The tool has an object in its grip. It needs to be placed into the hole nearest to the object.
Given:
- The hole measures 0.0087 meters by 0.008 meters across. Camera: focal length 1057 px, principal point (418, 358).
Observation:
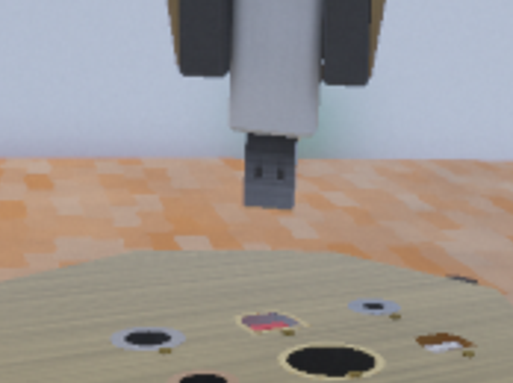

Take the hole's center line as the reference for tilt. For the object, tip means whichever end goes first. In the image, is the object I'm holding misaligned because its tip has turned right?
No
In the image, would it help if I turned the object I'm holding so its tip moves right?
Yes
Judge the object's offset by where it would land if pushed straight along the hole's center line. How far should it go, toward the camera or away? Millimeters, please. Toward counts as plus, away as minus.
+5.3 mm
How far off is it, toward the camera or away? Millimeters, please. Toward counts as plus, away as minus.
-5.3 mm
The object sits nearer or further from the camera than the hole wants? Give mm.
Further, 5.3 mm.
